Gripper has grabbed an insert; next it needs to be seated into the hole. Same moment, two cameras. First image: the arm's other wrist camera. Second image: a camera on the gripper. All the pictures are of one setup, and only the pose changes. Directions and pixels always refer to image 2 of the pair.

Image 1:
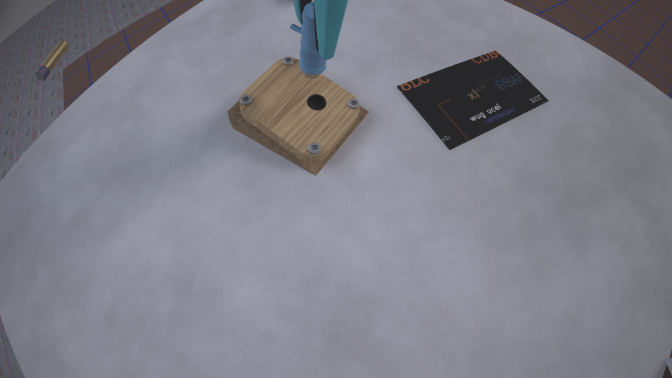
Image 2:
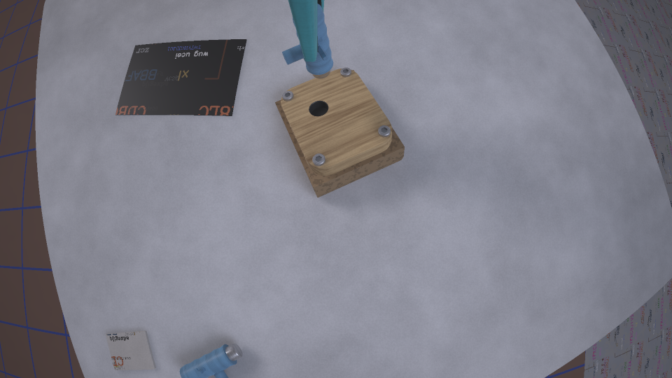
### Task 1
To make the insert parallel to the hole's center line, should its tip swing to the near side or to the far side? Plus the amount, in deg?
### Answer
Near side, 3°
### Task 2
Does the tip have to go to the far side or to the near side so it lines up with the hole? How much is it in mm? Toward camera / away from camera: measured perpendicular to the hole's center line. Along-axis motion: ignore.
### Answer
Far side, 2 mm
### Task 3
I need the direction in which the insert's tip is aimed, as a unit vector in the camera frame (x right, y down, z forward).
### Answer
[0.12, 0.37, 0.92]

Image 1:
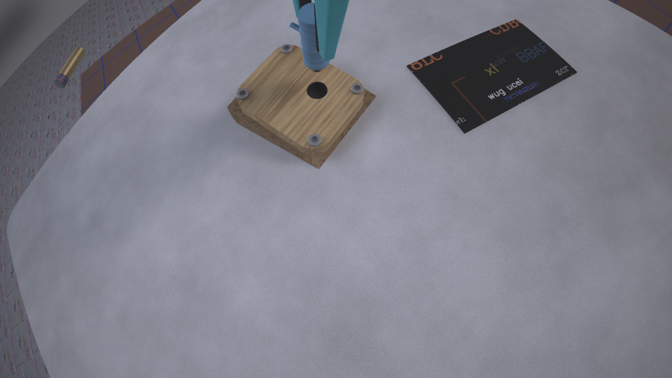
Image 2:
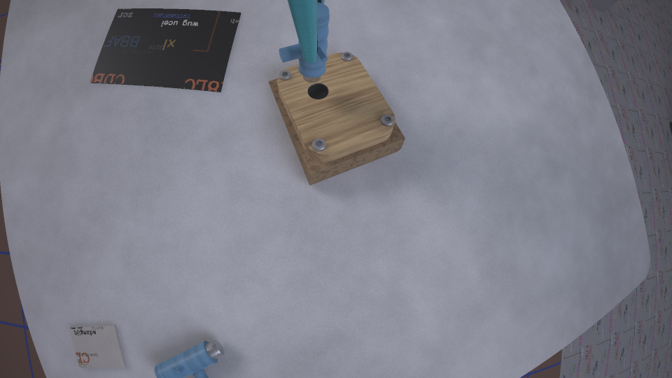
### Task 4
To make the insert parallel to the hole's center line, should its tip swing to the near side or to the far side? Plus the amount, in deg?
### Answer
Far side, 3°
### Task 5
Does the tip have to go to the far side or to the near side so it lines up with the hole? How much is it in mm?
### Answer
Far side, 4 mm
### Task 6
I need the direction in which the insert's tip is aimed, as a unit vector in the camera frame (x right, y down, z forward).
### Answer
[-0.06, 0.45, 0.89]

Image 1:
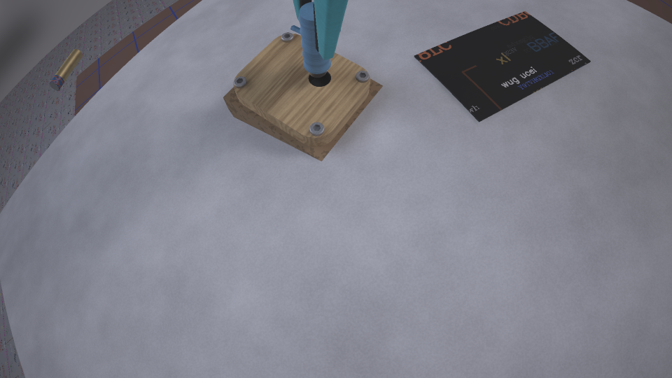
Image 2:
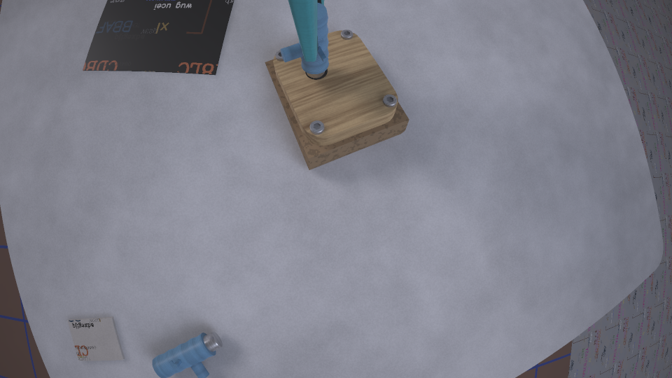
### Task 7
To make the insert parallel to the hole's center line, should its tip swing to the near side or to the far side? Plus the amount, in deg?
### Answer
0°
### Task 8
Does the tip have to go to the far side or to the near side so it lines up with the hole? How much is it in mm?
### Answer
Far side, 2 mm
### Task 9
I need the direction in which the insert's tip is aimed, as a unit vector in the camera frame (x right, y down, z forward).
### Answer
[0.00, 0.35, 0.94]

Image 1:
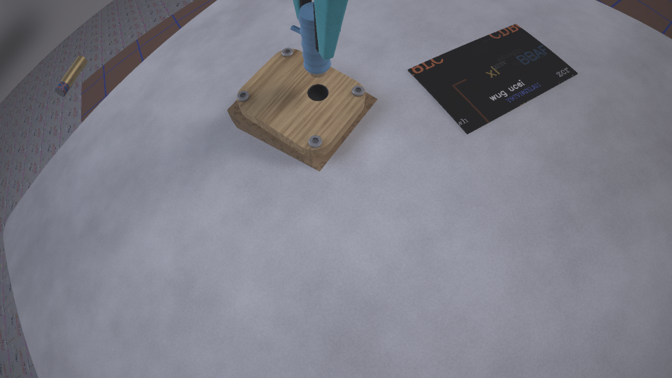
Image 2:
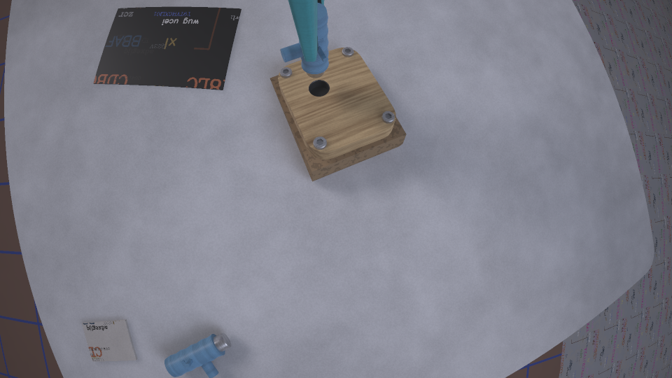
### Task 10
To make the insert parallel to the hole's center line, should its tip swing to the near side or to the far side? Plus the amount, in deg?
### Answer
0°
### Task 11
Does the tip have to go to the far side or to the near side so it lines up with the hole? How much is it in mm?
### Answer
Far side, 1 mm
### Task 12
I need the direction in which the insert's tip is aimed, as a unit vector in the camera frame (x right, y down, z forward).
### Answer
[0.00, 0.35, 0.94]
